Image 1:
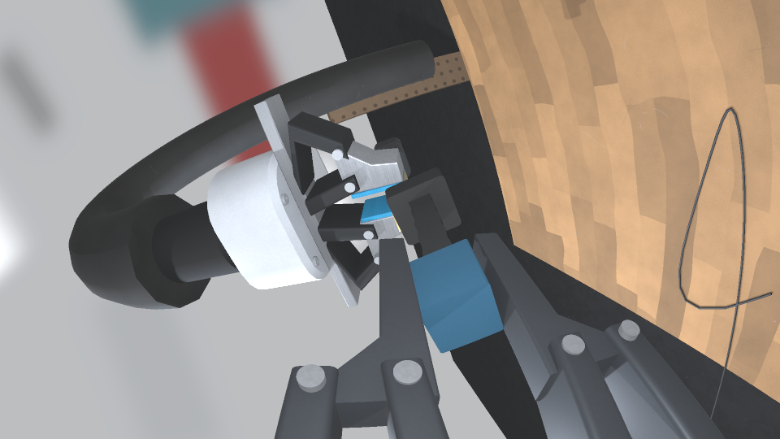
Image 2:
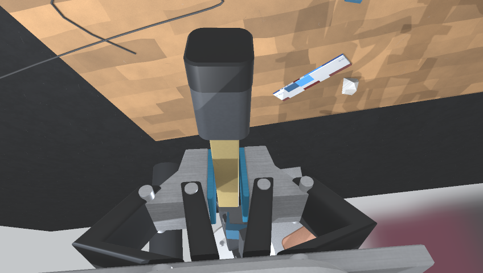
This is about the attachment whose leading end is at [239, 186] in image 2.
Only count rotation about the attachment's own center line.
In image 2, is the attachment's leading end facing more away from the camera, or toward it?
Toward
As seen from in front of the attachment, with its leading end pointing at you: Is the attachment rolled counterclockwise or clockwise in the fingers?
Clockwise
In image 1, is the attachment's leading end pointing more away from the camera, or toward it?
Away
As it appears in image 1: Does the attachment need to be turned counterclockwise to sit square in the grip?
No
